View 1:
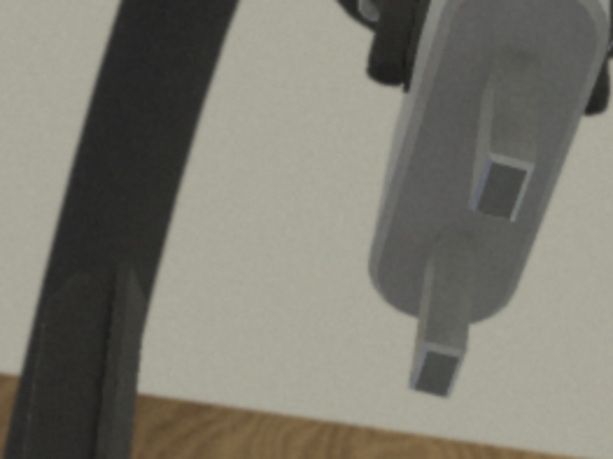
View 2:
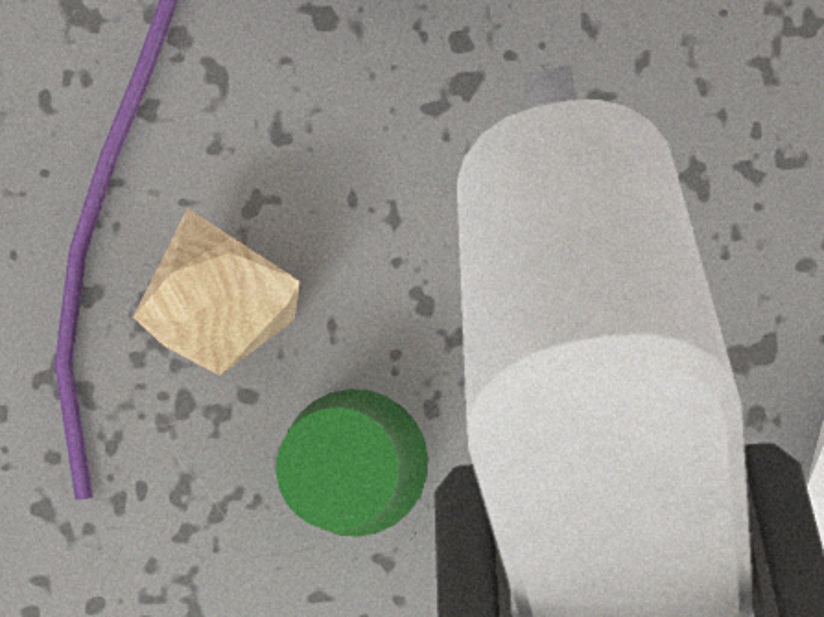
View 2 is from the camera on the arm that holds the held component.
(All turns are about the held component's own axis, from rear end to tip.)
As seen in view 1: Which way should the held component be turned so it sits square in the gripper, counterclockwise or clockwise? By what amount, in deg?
7 degrees counterclockwise
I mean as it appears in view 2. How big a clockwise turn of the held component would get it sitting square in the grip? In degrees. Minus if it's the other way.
7
